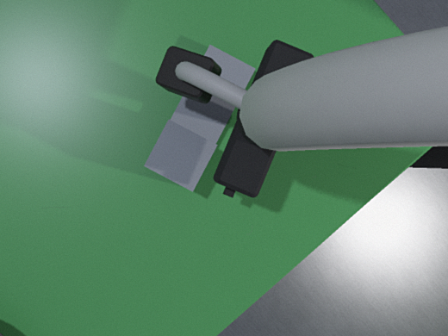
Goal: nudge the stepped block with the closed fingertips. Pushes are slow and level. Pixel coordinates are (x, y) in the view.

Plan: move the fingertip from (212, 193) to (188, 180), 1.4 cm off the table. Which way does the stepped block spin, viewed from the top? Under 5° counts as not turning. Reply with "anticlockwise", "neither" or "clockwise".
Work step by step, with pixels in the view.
In the view, it goes mostly left.
The center of mass is at (190, 136).
The push's line passes below the center of mass.
Pushing left, below the center of mass, turns it clockwise.
Answer: clockwise
